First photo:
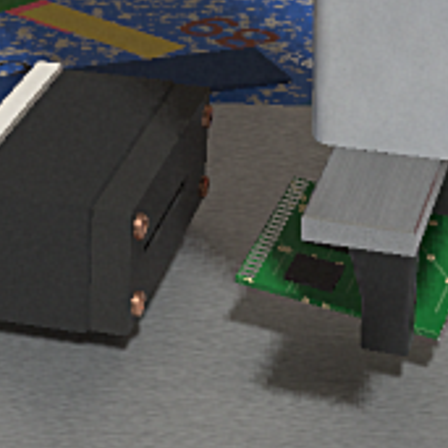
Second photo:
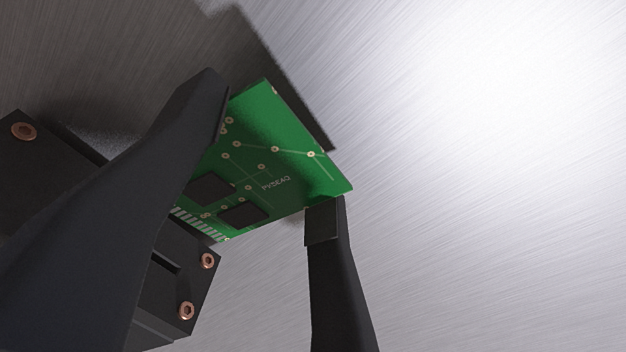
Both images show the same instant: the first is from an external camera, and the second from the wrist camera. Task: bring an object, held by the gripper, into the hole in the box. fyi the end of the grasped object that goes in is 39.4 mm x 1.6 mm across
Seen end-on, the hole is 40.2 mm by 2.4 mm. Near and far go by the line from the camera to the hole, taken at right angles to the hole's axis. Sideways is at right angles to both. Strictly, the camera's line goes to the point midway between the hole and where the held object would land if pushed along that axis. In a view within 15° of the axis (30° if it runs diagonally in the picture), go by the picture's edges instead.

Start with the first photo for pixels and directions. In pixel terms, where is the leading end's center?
(264, 228)
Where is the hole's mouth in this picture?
(166, 215)
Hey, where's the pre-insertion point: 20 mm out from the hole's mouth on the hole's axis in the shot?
(251, 226)
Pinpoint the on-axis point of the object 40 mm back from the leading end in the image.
(437, 274)
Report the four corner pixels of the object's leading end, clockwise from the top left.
(293, 177), (292, 182), (234, 282), (234, 276)
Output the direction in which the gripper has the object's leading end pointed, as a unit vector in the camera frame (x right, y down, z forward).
[-0.89, -0.30, 0.34]
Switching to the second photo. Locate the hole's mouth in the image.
(125, 237)
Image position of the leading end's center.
(170, 210)
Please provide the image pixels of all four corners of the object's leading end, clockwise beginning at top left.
(104, 168), (220, 238), (219, 242), (102, 173)
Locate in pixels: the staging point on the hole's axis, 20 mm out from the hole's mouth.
(164, 214)
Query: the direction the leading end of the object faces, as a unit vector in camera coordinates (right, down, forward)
[-0.87, 0.37, 0.33]
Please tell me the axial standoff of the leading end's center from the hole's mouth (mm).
23.0 mm
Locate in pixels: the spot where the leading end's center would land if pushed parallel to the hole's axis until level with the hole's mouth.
(125, 237)
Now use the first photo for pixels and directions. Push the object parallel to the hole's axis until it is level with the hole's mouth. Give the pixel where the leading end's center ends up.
(166, 215)
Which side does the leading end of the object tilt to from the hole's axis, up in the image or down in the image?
up
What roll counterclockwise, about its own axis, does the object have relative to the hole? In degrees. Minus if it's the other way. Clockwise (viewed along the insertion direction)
12.8
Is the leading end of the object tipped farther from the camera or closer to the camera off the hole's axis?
farther
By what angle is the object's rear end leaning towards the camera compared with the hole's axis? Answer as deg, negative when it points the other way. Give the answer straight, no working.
4.2
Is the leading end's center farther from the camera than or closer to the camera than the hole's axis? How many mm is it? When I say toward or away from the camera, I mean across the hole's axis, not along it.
0.0 mm
